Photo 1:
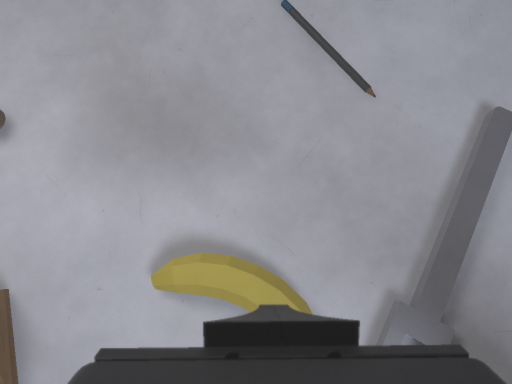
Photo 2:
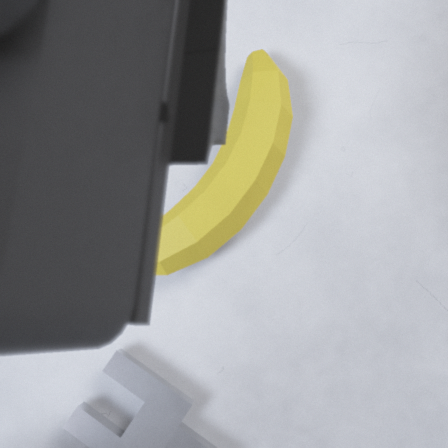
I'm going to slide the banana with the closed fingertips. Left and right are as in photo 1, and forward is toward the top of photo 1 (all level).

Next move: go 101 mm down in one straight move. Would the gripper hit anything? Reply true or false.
true
